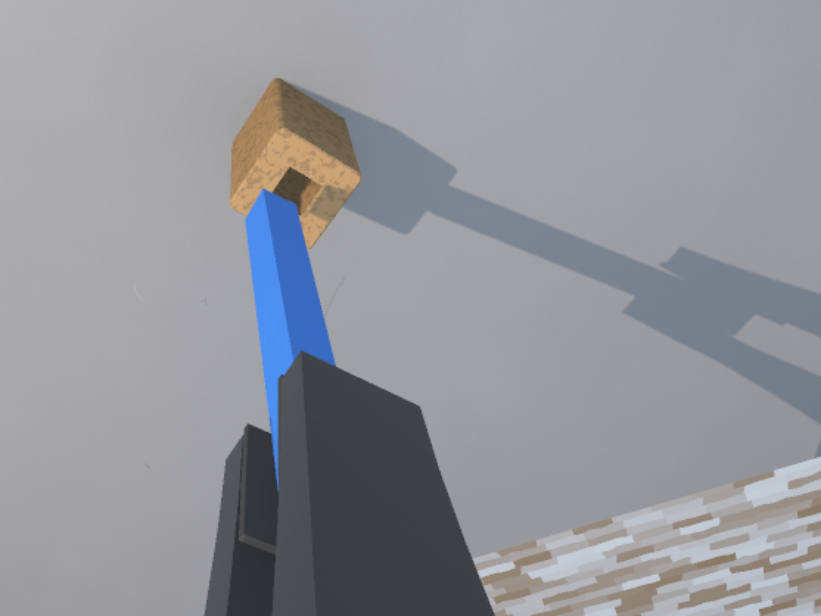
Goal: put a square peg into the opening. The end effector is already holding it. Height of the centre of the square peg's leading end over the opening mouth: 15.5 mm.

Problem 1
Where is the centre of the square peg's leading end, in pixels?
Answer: [270, 211]

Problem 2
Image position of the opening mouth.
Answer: [295, 191]

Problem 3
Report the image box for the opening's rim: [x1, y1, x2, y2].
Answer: [268, 166, 322, 216]

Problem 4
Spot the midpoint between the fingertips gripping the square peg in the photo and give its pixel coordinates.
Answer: [320, 427]

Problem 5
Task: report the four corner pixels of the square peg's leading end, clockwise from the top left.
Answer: [262, 188], [295, 204], [277, 234], [244, 219]

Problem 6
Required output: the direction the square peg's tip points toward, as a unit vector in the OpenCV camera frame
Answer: [-0.09, -0.54, 0.84]

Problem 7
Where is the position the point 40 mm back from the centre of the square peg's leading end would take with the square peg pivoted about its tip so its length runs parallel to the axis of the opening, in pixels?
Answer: [277, 328]

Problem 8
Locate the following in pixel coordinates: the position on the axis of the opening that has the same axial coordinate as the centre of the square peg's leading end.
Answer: [299, 225]

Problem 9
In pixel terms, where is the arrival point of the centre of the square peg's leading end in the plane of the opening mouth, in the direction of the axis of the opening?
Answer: [268, 178]

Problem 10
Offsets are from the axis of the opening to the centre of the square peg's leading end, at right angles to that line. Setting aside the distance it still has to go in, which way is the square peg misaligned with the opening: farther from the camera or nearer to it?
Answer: Nearer

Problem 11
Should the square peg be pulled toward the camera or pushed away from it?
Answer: pushed

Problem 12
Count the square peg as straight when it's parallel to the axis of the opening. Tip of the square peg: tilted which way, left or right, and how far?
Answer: 3° to the left

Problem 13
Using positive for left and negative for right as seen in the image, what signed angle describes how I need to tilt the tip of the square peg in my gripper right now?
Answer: -3°
